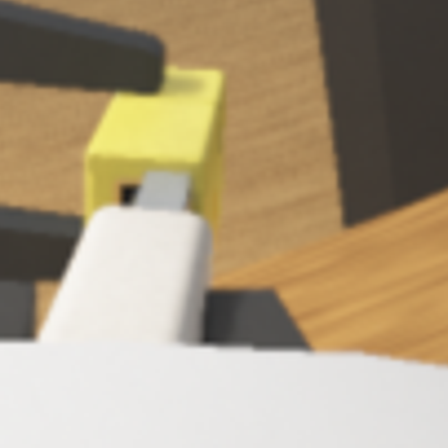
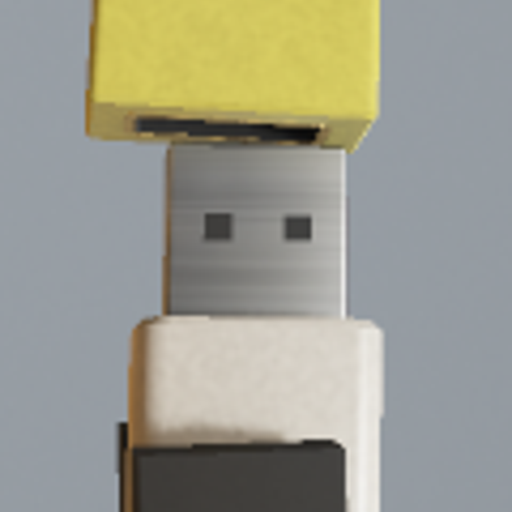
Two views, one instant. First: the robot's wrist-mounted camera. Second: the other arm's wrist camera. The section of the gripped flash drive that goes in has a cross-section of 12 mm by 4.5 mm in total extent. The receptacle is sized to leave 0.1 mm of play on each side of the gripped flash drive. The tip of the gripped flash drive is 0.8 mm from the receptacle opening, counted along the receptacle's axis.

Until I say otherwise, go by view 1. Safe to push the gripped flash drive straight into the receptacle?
Not yet. Tilt the gripped flash drive's rear end 3 deg away from the viewer, pivoting on its leading end. Shift the gripped flash drive 1.7 mm to the left and 2.6 mm away from the viewer. Then slide it straight in.
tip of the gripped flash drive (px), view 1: (167,225)
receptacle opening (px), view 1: (144,238)
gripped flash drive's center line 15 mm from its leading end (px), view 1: (144,305)
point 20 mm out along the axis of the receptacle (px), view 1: (105,356)
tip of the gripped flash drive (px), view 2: (254,150)
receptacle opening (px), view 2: (226,129)
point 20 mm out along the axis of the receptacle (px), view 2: (209,428)
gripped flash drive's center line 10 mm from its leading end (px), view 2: (253,296)
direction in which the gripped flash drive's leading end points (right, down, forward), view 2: [0.04, -0.96, 0.29]
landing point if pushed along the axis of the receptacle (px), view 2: (255,139)
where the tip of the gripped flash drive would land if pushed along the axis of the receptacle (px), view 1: (168,221)
